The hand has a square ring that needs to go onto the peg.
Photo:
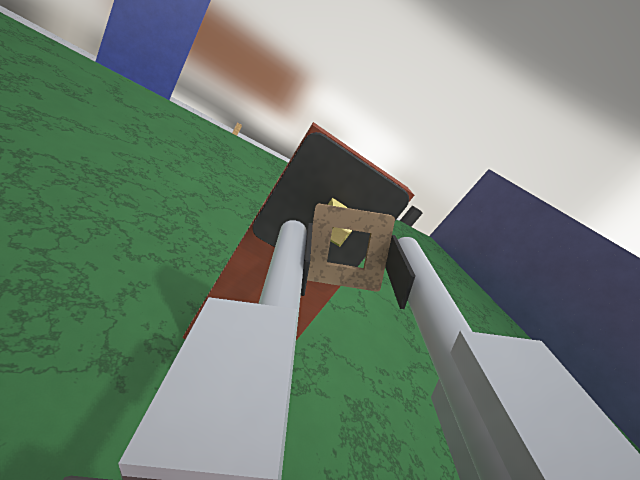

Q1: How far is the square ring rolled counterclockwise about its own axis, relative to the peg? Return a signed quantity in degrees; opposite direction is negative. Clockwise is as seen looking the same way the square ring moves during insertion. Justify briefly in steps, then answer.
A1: Across its leading end, its midline runs from (310, 240) to (386, 253)
Matched to the peg, that would run from (316, 226) to (379, 267)
So it's rolled about 24° counterclockwise
Final answer: +24

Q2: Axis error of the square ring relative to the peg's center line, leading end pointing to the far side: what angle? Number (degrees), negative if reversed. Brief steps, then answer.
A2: Leading end at (348, 247)
10 mm back along its center line: (349, 251)
If it were straight, that would be at (349, 256)
The difference has a component of 4.6 px to the near side
At about 1.9 px/mm, that's 4.6 / 1.9 = 2.4 mm
Its back end leans asin(2.4 / 10) = 14° that way, so its leading end points to the far side
Final answer: +14

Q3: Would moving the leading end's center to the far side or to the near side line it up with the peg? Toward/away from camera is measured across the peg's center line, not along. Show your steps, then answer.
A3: Leading end at (348, 247), peg at (337, 235)
Gap along the axis ≈ 7.0 mm
Pushed straight on, it lands at (347, 240)
Its miss has a component of 7.2 px to the far side
Scale that way ≈ 1.77 px/mm
Offset = 7.2 / 1.77 = 4.1 mm
Final answer: Near side

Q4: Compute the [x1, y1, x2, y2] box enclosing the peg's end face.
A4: [326, 225, 348, 244]

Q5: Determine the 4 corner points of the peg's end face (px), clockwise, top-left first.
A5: (335, 225), (348, 233), (339, 244), (326, 236)
